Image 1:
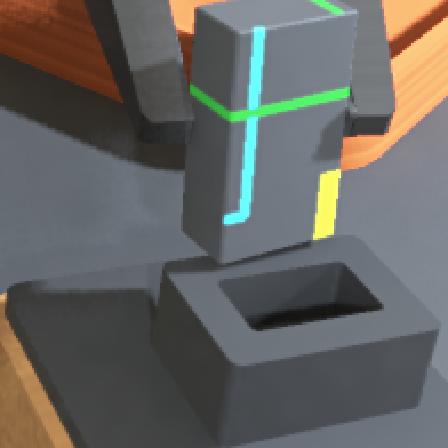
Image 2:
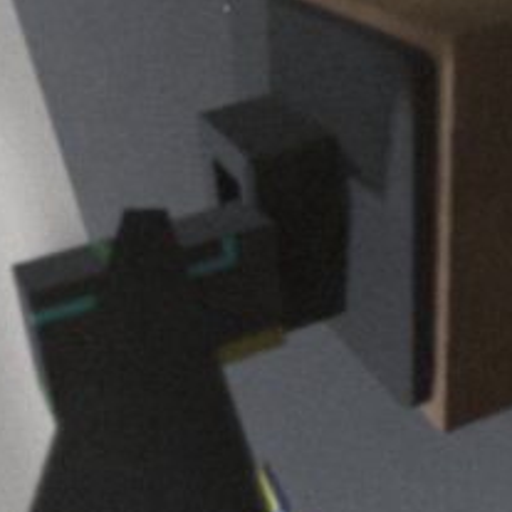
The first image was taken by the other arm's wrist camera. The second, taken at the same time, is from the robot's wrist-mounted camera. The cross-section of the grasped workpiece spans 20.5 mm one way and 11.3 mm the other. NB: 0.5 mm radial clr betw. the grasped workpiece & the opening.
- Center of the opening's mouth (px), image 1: [300, 294]
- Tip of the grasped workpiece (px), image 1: [256, 232]
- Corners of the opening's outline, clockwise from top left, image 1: [214, 280], [342, 260], [386, 308], [254, 332]
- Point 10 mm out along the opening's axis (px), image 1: [312, 236]
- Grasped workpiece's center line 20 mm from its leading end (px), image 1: [267, 113]
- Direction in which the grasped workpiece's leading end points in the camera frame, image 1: [-0.03, 0.91, 0.41]
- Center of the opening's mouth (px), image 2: [232, 224]
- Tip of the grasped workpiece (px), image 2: [263, 271]
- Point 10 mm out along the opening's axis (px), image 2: [176, 241]
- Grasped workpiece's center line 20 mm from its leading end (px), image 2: [141, 309]
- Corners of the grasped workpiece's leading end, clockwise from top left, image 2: [240, 198], [276, 222], [287, 346], [253, 314]
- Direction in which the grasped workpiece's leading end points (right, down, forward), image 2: [0.93, -0.25, 0.28]
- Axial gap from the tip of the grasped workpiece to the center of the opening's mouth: 1 mm
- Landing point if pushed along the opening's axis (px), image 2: [269, 269]
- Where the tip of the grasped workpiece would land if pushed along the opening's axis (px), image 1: [255, 238]
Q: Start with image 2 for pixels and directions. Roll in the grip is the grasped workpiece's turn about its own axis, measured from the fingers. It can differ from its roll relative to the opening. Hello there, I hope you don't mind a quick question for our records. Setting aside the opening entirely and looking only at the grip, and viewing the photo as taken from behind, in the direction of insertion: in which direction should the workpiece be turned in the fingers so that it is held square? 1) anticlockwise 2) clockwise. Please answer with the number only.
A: 2
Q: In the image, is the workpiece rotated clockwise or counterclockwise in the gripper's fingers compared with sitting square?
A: counterclockwise
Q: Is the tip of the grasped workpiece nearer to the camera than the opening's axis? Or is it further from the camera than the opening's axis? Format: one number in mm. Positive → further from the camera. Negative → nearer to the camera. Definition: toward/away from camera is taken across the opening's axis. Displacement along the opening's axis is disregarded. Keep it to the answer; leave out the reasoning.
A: -12
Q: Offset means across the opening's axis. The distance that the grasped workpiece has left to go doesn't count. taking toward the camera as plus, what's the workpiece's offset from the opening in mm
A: +12 mm
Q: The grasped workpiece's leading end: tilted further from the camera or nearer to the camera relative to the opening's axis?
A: Further
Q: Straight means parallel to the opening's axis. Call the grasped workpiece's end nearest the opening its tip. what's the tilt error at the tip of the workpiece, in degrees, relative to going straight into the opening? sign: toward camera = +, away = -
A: -5.0°
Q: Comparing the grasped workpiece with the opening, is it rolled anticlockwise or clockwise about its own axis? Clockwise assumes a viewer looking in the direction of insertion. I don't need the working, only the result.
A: Anticlockwise
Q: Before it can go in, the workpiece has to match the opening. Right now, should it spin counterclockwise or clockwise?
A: clockwise
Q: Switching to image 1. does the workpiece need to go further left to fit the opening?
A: no
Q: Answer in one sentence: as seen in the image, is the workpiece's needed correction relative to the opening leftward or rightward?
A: Its needed correction is rightward.
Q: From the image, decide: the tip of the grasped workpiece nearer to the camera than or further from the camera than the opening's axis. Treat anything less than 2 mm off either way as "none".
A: Further
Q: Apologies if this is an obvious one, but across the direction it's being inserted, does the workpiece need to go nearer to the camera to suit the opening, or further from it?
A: nearer
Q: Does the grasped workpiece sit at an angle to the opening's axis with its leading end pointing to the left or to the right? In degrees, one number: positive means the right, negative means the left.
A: 4.8
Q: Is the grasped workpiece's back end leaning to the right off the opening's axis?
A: No
